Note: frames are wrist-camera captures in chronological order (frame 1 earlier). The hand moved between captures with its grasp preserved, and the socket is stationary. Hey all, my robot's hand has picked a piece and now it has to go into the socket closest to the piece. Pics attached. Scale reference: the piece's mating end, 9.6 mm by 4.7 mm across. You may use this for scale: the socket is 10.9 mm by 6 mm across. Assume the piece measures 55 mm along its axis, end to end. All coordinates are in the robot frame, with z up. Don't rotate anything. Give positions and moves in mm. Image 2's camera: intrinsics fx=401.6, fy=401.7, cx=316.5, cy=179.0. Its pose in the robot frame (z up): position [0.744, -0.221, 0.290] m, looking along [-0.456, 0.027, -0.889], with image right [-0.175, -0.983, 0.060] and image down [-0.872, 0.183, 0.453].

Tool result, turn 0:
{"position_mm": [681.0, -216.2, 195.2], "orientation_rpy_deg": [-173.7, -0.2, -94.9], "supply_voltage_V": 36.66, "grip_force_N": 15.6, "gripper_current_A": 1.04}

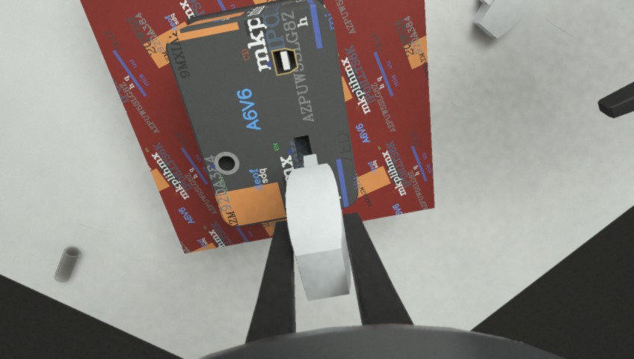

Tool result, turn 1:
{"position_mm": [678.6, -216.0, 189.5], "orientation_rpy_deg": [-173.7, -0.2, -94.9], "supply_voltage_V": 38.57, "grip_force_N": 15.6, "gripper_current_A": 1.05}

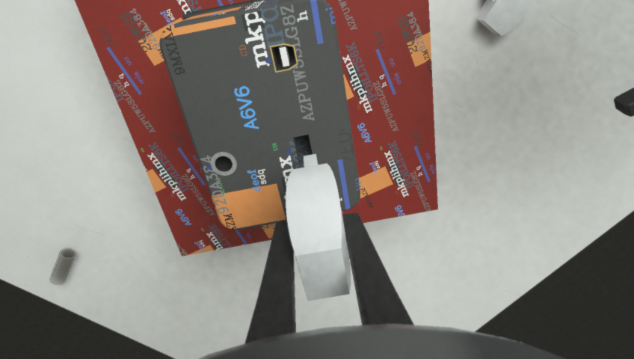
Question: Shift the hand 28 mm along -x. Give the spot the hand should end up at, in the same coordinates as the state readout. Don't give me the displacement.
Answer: [650.6, -216.0, 189.5]
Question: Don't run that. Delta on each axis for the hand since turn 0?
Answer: [-2.4, 0.2, -5.7]
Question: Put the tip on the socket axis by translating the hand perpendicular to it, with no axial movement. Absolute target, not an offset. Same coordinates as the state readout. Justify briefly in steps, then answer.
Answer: Now at [678.6, -216.0, 189.5]
Move by [3.4, 2.2, 0.0]
x: 678.6 + 3.4 = 682.0
y: -216.0 + 2.2 = -213.8
z: 189.5 + 0.0 = 189.5
Final answer: [682.0, -213.8, 189.5]
